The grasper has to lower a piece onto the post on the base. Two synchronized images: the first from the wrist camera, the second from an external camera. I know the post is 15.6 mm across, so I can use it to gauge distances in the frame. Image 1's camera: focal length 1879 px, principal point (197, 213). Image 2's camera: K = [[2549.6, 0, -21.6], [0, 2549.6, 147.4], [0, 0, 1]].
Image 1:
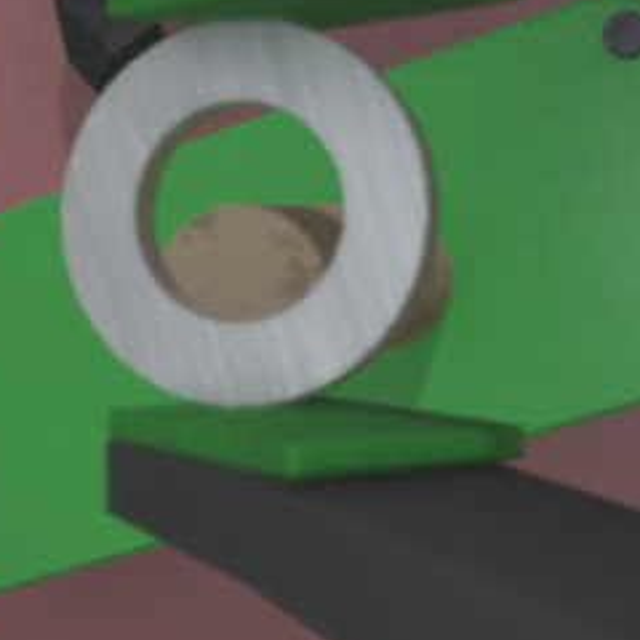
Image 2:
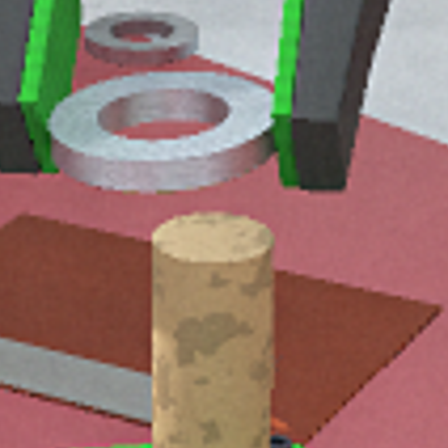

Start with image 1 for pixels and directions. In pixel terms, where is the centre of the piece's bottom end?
(256, 215)

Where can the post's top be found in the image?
(239, 296)

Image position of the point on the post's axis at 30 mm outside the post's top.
(104, 314)

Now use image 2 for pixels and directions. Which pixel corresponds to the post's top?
(212, 237)

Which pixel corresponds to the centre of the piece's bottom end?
(165, 145)

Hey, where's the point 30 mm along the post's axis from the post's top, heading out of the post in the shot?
(213, 17)

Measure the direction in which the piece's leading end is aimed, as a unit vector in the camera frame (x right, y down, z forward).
[0.10, 0.92, 0.39]

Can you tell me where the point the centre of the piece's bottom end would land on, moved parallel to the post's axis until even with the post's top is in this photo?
(165, 219)

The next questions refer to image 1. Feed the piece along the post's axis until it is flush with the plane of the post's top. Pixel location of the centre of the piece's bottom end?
(294, 214)

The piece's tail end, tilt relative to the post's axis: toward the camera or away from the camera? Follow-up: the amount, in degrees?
Away, 1 deg

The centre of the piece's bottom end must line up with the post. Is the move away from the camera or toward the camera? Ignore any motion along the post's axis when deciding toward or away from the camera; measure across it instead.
Away

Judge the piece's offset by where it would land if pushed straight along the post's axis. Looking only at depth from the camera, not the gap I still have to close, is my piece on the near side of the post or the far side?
It's on the near side.

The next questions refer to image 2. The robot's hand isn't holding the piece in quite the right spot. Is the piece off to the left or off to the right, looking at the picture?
It's off to the left.
